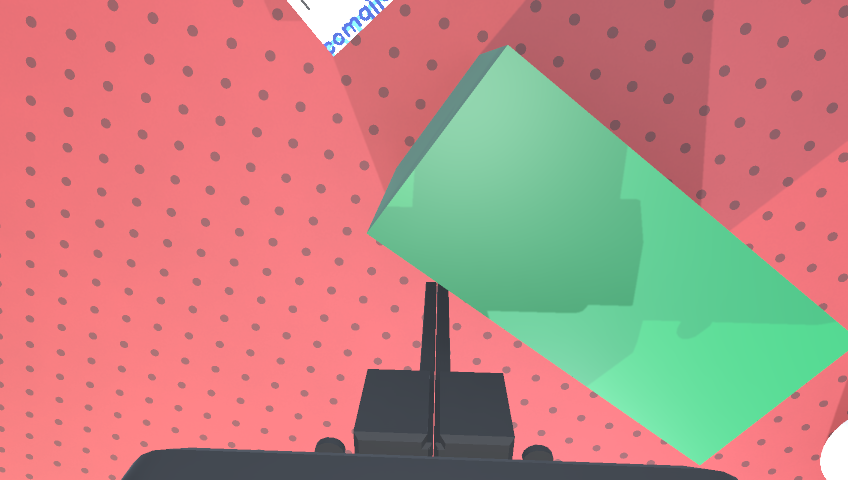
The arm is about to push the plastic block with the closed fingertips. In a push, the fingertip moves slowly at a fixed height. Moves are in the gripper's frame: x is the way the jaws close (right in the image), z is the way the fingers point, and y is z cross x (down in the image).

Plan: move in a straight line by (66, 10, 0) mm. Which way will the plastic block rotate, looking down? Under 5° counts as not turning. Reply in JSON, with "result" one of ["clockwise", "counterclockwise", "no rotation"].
{"result": "counterclockwise"}
